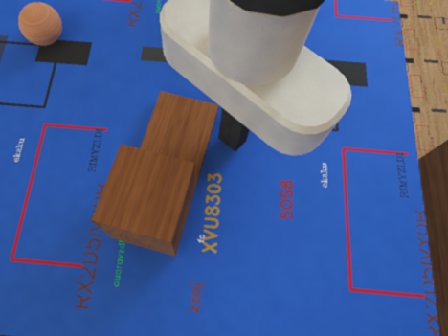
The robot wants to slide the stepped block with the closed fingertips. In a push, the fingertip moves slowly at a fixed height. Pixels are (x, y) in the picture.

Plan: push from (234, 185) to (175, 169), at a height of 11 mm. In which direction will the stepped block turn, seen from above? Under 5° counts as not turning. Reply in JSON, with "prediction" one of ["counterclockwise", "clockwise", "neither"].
{"prediction": "counterclockwise"}
